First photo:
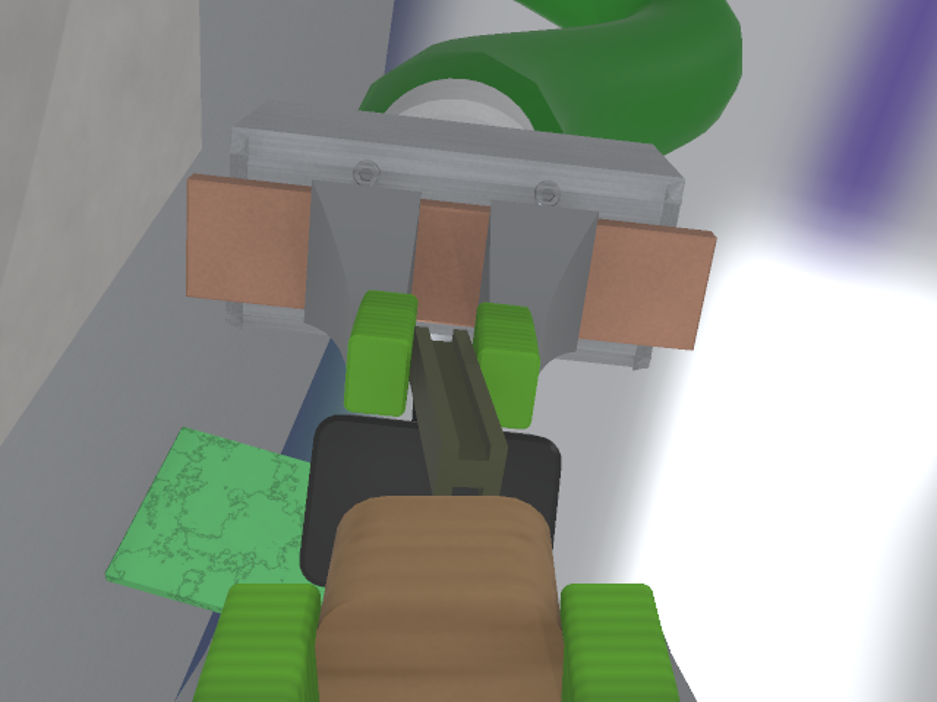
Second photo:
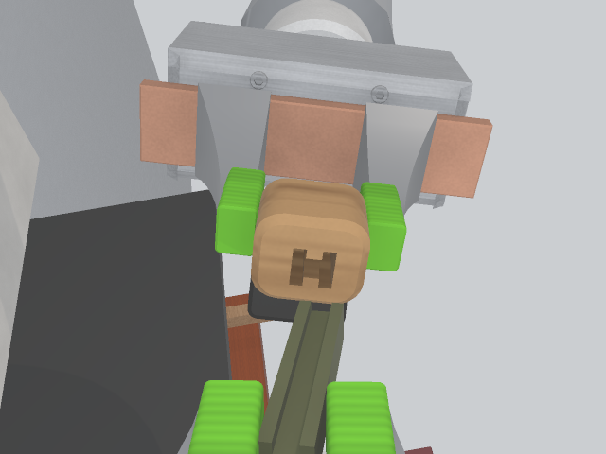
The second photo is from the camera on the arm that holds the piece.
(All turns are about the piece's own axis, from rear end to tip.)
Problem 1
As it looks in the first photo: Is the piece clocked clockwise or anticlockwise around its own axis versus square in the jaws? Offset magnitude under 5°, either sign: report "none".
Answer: none
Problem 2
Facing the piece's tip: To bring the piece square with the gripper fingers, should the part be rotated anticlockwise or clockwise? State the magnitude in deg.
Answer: 2° anticlockwise
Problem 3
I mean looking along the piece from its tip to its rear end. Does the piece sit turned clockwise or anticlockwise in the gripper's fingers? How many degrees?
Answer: 2° clockwise
